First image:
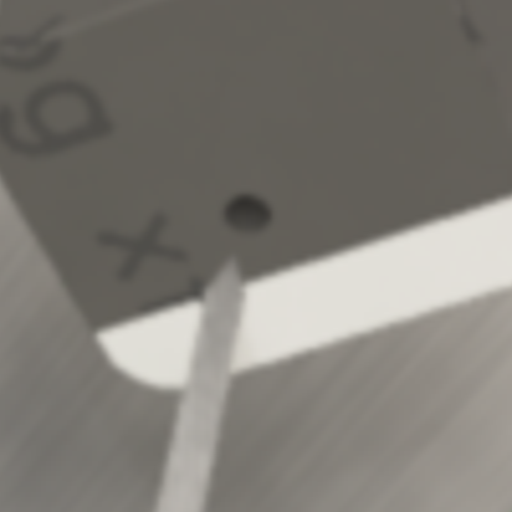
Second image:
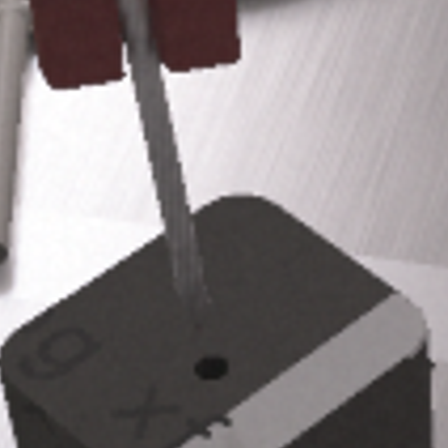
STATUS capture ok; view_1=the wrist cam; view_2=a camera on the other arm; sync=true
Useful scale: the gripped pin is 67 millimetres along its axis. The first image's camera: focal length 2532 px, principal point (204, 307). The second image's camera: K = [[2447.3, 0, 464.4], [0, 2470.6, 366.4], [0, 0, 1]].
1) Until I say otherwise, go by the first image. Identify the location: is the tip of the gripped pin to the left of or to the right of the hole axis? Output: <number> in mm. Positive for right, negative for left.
-0.6
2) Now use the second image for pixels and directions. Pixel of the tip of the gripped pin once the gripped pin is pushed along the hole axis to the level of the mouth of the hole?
(206, 369)
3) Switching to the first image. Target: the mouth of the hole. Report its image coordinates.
(247, 214)
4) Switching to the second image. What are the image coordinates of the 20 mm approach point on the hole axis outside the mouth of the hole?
(192, 237)
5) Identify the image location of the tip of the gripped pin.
(200, 330)
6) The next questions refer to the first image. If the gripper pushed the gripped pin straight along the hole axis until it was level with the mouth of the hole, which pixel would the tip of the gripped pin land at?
(239, 215)
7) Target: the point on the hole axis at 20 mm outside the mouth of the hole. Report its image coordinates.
(225, 367)
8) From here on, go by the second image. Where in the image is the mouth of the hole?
(211, 367)
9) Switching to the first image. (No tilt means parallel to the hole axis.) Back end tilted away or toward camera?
away
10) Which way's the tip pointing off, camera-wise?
Toward the camera.
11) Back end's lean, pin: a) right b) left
b
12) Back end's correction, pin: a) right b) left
a
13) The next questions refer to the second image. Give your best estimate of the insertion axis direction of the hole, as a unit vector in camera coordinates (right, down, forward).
[0.03, 0.68, 0.73]
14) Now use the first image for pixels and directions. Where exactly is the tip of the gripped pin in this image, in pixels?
(232, 261)
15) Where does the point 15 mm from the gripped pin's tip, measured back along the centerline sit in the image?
(206, 384)
